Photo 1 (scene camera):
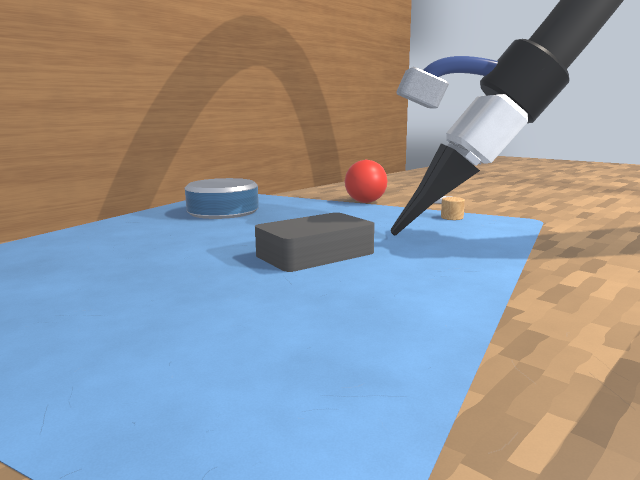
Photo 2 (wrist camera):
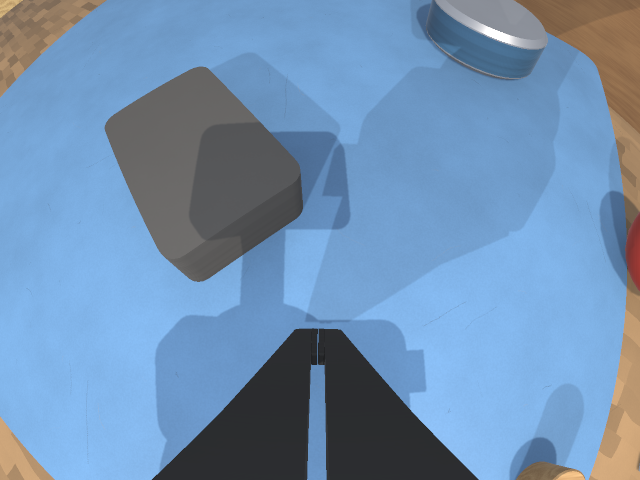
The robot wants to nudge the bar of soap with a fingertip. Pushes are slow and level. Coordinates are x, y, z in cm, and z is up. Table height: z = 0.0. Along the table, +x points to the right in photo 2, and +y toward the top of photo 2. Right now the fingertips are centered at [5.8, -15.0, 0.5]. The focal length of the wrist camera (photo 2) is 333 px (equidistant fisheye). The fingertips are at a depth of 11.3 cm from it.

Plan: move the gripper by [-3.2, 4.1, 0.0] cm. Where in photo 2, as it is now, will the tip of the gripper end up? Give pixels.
[237, 227]

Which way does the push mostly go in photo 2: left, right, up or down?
up

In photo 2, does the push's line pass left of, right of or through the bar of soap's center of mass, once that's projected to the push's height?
Through it

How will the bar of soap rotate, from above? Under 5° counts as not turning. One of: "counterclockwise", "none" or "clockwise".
none
